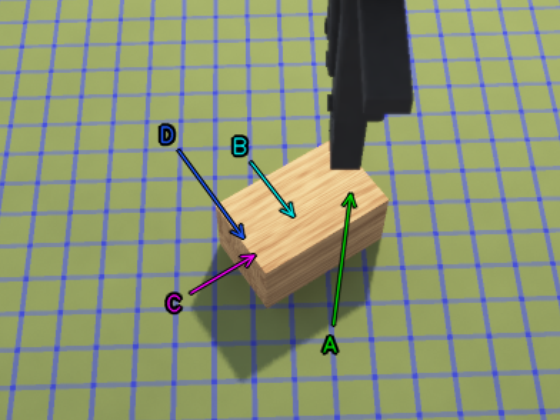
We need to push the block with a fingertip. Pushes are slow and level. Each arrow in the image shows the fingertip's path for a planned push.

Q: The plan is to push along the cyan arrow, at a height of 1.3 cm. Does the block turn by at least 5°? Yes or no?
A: No
